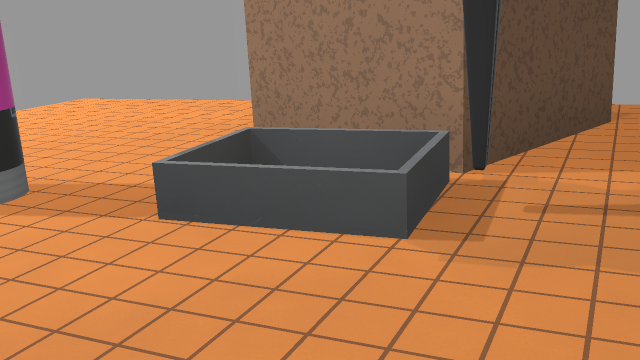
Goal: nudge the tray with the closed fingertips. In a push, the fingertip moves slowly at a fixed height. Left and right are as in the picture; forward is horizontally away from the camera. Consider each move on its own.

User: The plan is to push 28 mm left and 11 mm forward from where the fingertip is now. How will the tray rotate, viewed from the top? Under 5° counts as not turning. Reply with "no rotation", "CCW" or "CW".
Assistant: no rotation

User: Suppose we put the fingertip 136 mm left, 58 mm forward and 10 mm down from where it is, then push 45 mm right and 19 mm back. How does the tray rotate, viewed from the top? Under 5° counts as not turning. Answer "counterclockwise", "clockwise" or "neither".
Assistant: neither

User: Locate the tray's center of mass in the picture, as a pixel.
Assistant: (312, 181)

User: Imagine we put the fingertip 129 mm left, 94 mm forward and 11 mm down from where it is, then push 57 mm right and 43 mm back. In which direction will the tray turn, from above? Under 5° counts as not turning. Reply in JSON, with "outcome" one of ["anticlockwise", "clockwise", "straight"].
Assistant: {"outcome": "clockwise"}

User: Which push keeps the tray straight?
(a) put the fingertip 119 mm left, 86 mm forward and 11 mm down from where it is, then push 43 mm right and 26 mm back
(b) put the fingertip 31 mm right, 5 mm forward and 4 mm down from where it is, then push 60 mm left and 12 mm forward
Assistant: (b)
